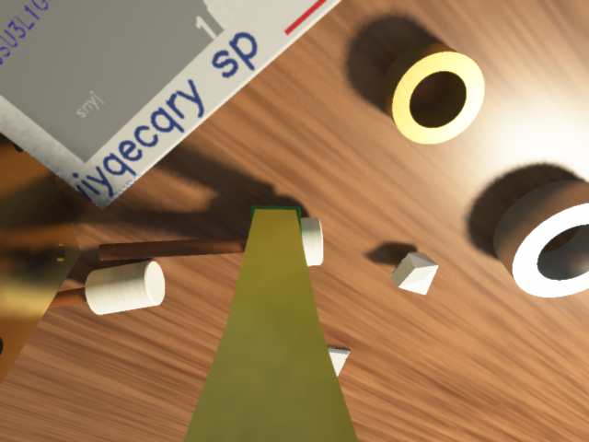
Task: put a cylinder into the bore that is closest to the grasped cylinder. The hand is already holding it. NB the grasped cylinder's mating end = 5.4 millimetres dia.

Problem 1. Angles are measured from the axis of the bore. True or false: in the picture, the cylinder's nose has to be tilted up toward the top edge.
True
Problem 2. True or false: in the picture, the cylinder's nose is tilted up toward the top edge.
False
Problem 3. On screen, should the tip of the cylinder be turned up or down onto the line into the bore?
up
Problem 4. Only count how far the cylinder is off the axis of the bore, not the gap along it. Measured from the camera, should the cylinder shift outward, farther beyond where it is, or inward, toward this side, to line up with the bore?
Inward
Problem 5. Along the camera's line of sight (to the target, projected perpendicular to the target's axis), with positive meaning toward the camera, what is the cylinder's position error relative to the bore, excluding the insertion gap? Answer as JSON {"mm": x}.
{"mm": -1.8}
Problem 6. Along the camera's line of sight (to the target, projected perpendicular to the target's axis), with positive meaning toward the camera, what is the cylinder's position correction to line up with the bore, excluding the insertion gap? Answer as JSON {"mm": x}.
{"mm": 1.8}
